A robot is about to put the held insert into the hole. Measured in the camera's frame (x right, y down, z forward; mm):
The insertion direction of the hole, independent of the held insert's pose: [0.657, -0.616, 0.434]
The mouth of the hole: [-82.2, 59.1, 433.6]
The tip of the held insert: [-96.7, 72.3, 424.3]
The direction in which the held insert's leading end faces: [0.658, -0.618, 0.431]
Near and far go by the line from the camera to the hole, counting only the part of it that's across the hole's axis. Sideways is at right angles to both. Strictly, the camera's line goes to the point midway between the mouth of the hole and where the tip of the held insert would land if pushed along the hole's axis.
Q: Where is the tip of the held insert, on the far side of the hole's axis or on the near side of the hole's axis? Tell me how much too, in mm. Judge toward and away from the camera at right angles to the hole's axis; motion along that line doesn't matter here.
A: 0 mm
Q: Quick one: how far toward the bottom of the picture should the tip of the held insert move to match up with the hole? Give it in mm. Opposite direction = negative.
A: 0
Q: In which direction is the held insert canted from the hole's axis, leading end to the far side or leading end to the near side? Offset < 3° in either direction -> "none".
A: none
